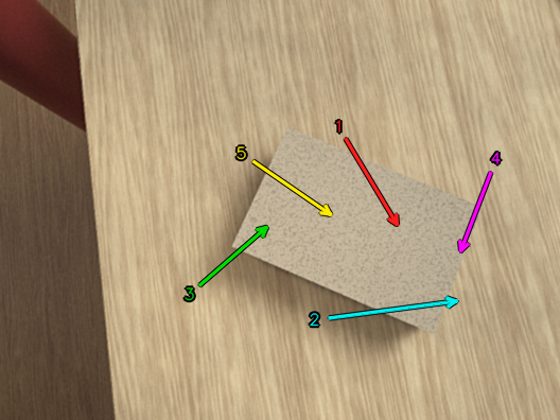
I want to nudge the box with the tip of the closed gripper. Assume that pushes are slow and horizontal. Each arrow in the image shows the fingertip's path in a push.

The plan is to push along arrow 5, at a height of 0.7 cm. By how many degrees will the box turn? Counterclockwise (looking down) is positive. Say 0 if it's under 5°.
0

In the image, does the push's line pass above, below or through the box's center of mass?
Through it

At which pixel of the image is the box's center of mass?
(356, 230)

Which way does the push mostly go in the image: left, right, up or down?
right

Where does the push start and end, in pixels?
From (253, 161) to (330, 214)
